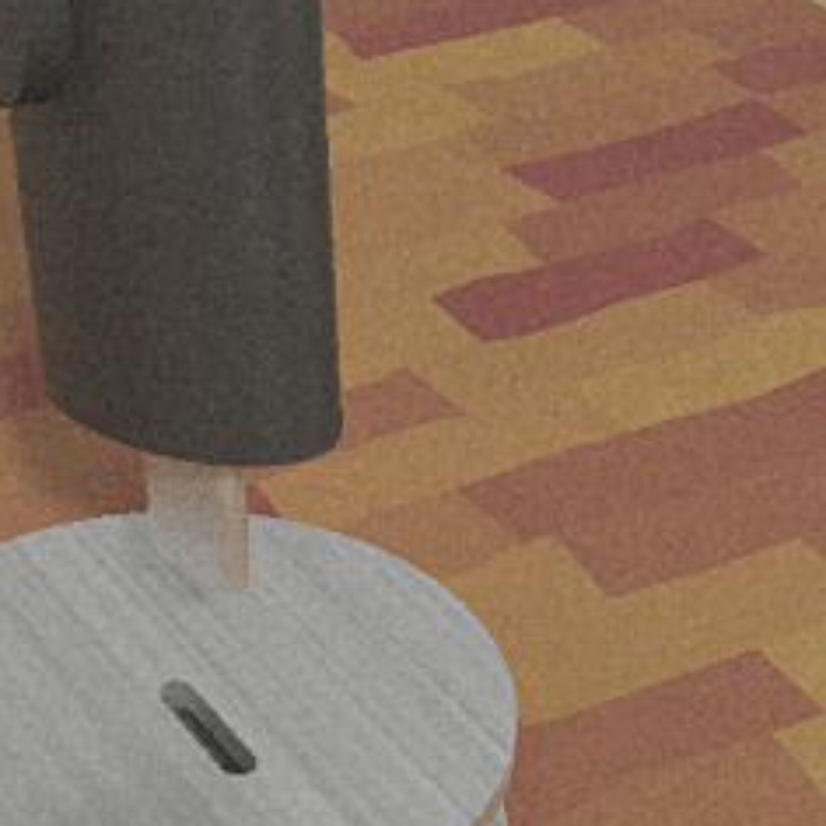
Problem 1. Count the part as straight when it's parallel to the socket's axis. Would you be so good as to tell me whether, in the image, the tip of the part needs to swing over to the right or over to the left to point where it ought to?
It needs to swing 2.9° over to the left.

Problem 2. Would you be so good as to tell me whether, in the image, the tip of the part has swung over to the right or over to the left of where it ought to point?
It has swung 2.9° over to the right.

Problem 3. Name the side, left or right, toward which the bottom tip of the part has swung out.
right

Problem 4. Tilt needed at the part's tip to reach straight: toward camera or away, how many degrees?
Away, 13.1°

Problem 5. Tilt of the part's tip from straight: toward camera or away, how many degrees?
Toward, 13.1°

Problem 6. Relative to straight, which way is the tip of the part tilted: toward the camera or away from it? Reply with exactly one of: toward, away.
toward
